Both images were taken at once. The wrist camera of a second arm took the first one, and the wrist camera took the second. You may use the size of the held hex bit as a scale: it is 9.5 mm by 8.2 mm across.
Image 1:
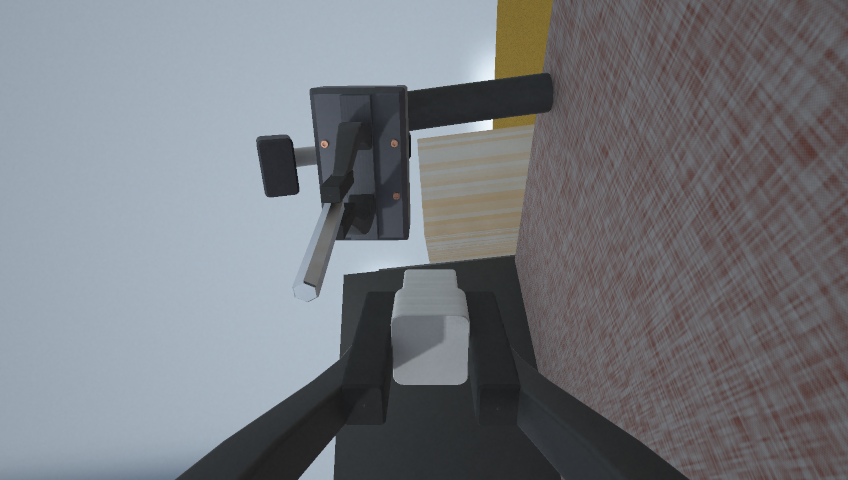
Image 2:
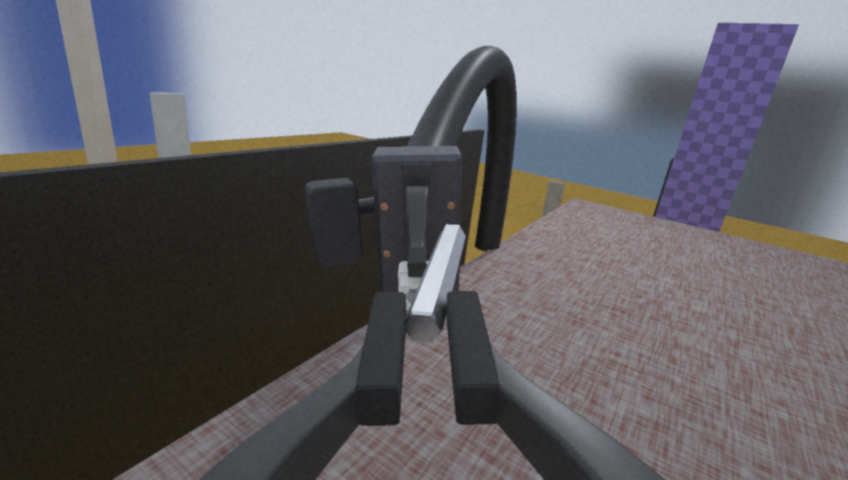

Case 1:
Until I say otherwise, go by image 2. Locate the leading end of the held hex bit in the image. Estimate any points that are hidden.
(452, 235)
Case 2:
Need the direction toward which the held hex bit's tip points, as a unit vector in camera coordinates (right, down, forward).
[0.17, -0.34, 0.93]
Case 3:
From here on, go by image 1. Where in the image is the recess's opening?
(430, 294)
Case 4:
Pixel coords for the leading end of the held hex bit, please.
(305, 292)
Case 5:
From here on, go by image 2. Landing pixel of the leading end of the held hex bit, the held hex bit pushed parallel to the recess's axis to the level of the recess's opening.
(448, 211)
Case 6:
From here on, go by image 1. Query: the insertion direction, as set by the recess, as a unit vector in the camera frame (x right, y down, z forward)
[-0.01, 0.37, -0.93]
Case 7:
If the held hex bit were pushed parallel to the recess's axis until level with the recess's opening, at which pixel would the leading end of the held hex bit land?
(277, 342)
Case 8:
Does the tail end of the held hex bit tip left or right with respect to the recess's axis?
left
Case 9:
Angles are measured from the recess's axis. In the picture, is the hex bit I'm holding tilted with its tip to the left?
No
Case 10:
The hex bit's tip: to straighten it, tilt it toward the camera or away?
Toward, by 9.2°.
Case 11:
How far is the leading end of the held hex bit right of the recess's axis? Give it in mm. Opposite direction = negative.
-35.2
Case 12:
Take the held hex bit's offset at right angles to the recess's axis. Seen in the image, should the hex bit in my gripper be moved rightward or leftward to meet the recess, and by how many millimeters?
Rightward, 35.2 mm
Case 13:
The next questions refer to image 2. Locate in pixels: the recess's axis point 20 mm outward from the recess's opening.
(415, 321)
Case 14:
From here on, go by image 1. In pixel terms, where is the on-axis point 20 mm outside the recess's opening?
(430, 262)
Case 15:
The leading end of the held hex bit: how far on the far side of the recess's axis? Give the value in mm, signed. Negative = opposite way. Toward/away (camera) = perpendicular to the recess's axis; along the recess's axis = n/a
+27.8
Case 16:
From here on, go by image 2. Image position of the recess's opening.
(416, 297)
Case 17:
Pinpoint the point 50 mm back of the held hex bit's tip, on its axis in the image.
(432, 297)
